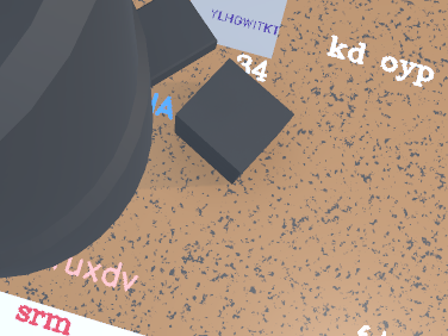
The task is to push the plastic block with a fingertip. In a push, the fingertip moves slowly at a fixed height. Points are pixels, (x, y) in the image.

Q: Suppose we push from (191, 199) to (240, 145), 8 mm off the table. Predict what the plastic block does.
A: It slides, and turns counterclockwise by about 30° (seen from above).
